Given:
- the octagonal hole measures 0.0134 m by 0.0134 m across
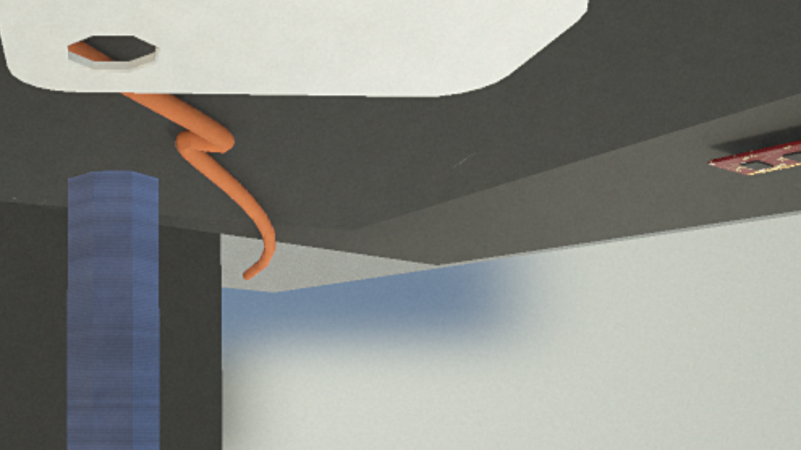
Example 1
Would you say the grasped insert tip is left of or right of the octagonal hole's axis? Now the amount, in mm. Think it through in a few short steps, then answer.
Tip at (113, 183), octagonal hole at (112, 55)
Gap along the axis ≈ 20.2 mm
Pushed straight in, it lands at (113, 50)
Its miss has a component of 1.1 px right
Scale that way ≈ 6.64 px/mm
Offset = 1.1 / 6.64 = 0.2 mm
Final answer: right, 0.2 mm
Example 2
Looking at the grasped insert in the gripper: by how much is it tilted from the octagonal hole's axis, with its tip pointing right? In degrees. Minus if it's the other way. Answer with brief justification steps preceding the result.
Tip at (113, 183)
30 mm back along its center line: (113, 386)
If it were straight, that would be at (113, 386)
The difference has a component of 0.0 px right
At about 6.85 px/mm, that's 0.0 / 6.85 = 0.0 mm
Its rear end leans asin(0.0 / 30) = 0° that way
Final answer: 0
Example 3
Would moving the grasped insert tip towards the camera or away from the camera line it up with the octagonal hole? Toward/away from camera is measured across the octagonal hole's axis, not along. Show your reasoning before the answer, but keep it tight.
Tip at (113, 183), octagonal hole at (112, 55)
Gap along the axis ≈ 20.2 mm
Pushed straight in, it lands at (113, 50)
Its miss has a component of 5.0 px towards the camera
Scale that way ≈ 2.64 px/mm
Offset = 5.0 / 2.64 = 1.9 mm
Final answer: away
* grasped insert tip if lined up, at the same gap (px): (112, 186)
